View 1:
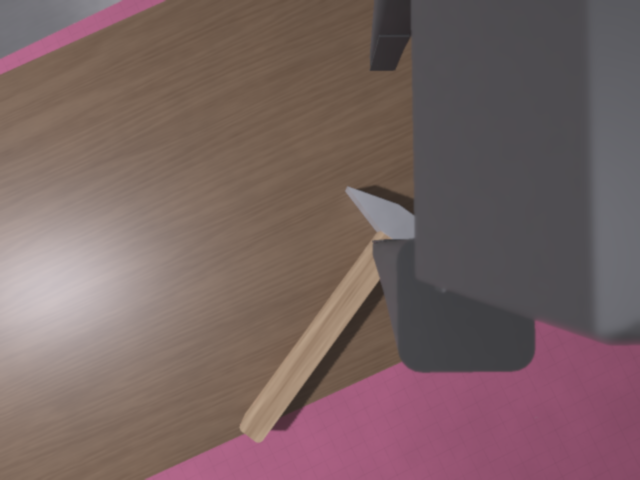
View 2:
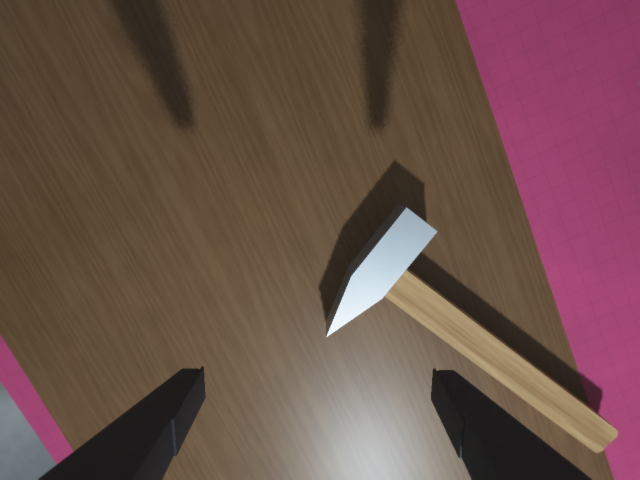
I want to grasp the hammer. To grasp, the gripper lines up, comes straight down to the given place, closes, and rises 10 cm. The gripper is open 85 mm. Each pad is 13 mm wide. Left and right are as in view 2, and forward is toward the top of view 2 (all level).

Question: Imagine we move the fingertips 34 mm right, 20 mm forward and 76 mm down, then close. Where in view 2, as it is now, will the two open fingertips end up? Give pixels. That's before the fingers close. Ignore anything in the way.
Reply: (303, 274) and (454, 275)

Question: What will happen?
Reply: It's held firmly, and lifts cleanly.

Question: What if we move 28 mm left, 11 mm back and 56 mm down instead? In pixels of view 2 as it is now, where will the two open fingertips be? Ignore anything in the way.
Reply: (184, 341) and (346, 342)

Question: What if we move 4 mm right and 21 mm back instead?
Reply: (219, 432) and (440, 434)

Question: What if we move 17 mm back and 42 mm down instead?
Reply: (232, 365) and (405, 367)

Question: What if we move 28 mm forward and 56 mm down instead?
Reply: (234, 270) and (403, 272)

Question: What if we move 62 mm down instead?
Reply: (239, 318) and (398, 319)

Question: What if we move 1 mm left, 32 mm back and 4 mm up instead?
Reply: (205, 464) and (428, 466)

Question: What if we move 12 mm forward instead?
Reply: (202, 351) and (433, 353)

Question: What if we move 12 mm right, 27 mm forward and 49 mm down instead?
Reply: (256, 275) and (431, 277)
